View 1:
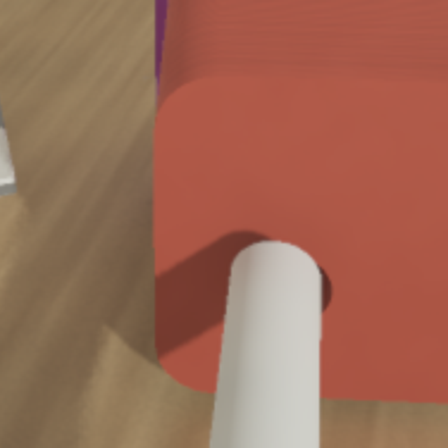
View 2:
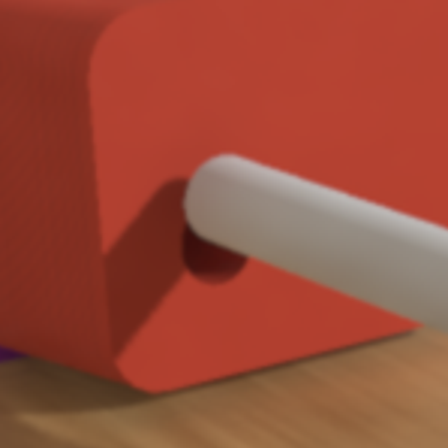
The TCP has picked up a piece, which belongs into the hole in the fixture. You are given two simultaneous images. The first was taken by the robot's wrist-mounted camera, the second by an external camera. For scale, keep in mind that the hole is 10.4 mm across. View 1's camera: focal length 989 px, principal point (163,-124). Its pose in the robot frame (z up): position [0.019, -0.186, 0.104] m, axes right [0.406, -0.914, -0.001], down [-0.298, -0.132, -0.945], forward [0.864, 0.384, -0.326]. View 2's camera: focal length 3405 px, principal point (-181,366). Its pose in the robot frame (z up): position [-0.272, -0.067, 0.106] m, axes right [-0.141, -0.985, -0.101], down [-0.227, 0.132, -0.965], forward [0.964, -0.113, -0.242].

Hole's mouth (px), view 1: (288,291)
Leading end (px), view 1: (275,276)
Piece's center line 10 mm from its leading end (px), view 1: (270,347)
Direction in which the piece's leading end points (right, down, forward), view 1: [0.15, -0.37, 0.92]
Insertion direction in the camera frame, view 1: [0.05, -0.33, 0.94]
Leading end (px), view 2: (223,198)
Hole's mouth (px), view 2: (217,241)
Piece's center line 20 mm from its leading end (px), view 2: (313,232)
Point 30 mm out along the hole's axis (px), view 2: (375,278)
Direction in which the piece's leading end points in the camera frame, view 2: [-0.40, -0.23, 0.89]
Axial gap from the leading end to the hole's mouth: 4.8 mm
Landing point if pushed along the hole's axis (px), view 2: (199,193)
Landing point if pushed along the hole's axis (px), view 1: (273,248)
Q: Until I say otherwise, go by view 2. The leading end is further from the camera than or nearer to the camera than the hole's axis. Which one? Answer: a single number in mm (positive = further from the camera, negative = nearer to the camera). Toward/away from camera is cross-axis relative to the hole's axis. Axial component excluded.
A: -4.1
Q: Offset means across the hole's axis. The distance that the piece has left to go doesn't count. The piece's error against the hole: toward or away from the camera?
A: Toward
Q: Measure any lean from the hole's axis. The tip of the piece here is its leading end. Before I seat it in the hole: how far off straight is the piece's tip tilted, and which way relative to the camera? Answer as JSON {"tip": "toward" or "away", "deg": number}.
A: {"tip": "away", "deg": 4}
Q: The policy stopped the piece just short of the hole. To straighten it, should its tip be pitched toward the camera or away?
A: Its tip should be pitched toward the camera.
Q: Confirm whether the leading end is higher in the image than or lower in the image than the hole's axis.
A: Higher
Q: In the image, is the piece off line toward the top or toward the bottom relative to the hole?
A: Toward the top
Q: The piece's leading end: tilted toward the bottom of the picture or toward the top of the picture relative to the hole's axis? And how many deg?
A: 4° up
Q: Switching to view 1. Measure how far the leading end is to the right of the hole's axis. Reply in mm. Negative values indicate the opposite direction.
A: -1.4
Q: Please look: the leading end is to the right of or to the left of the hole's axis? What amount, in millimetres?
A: 1.4 mm left
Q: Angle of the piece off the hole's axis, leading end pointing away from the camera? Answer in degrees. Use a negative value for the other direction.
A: -2
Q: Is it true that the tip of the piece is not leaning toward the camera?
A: No
